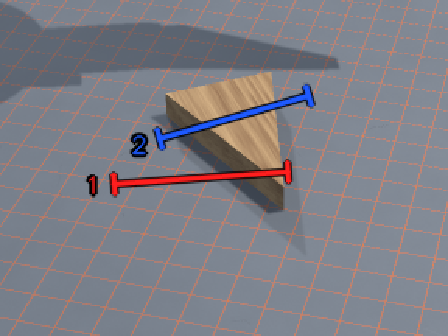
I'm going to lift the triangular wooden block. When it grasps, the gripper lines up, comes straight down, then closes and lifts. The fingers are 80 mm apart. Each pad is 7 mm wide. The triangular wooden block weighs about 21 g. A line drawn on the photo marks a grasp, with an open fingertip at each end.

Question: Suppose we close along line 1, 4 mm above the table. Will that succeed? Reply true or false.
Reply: true
